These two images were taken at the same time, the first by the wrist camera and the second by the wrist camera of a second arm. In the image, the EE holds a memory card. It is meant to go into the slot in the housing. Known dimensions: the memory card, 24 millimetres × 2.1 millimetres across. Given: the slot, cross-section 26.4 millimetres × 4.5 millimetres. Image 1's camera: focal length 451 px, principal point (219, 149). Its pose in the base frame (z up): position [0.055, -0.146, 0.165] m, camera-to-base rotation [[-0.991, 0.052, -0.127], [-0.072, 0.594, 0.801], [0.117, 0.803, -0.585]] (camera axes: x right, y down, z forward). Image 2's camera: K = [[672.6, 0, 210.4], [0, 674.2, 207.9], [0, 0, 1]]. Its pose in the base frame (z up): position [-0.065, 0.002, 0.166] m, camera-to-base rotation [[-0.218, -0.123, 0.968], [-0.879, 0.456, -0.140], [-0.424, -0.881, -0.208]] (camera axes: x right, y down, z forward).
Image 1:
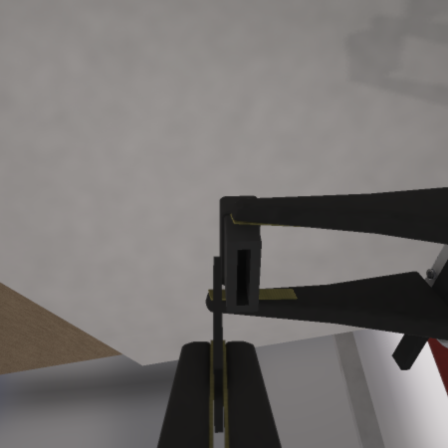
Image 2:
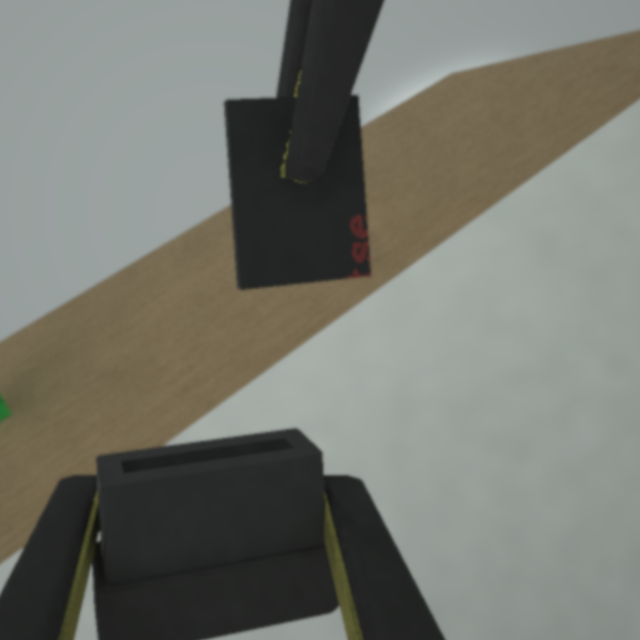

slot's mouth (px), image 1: (243, 278)
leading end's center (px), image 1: (217, 287)
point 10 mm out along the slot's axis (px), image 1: (246, 301)
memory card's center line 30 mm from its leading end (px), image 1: (218, 394)
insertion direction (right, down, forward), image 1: [-0.04, -0.49, 0.87]
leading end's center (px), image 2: (305, 282)
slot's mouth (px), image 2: (208, 454)
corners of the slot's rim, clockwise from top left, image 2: (120, 461), (284, 437), (294, 448), (123, 473)
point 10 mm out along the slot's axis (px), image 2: (205, 390)
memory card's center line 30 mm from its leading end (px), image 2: (292, 109)
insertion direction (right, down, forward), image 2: [0.05, 1.00, 0.04]
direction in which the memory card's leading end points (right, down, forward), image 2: [0.07, 1.00, 0.01]
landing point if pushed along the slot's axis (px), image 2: (310, 416)
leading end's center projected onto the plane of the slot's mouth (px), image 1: (214, 232)

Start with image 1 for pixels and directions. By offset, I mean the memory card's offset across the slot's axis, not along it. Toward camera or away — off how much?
21.4 mm toward the camera.

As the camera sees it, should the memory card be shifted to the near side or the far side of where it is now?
the far side

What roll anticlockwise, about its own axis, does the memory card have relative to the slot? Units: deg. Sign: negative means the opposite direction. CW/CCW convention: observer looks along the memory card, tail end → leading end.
0

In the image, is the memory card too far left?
Yes

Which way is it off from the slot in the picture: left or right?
Left

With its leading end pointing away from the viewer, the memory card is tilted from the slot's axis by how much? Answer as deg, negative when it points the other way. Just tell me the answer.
-1

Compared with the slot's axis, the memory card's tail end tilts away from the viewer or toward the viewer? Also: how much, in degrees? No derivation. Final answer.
away, 1 degree

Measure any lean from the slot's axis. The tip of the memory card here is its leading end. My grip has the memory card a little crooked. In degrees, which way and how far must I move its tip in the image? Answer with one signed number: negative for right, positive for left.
2°

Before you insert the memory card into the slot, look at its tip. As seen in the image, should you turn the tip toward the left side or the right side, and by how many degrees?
The left side, 2 degrees
